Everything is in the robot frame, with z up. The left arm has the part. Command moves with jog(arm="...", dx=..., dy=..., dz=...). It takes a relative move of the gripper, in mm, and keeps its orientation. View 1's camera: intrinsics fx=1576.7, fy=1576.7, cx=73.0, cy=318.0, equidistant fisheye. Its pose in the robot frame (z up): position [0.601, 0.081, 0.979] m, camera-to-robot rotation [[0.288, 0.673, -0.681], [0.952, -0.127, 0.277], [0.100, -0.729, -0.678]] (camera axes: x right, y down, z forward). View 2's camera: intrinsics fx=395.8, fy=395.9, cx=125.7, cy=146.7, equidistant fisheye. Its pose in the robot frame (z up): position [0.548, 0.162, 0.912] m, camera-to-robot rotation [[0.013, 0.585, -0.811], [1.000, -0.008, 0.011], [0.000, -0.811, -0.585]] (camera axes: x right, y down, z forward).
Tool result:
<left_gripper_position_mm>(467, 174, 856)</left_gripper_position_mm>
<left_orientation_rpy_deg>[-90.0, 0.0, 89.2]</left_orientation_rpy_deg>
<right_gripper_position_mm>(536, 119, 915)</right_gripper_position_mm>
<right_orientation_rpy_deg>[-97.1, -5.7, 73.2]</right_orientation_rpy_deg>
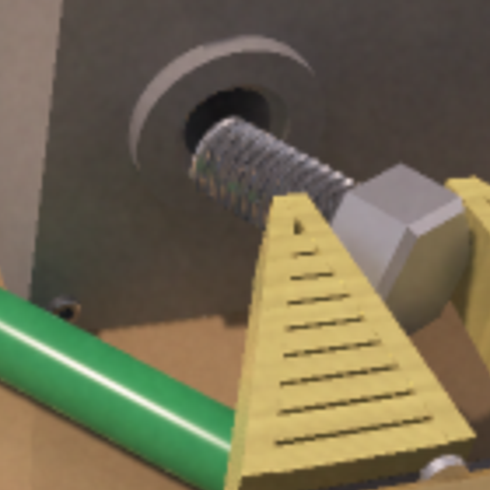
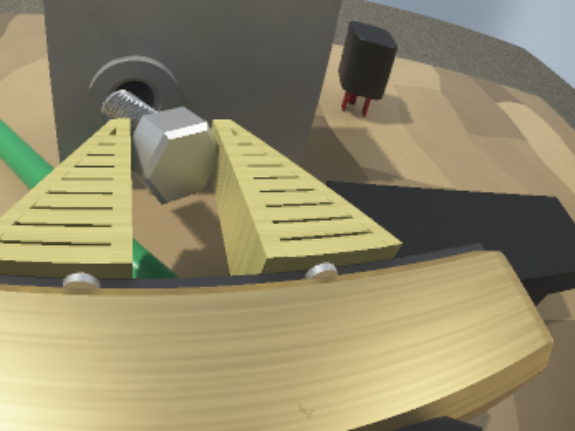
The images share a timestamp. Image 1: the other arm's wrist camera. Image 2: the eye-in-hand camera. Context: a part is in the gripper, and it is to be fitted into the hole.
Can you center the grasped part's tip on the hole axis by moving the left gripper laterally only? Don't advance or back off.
jog(arm="left", dx=0, dy=4, dz=-1)
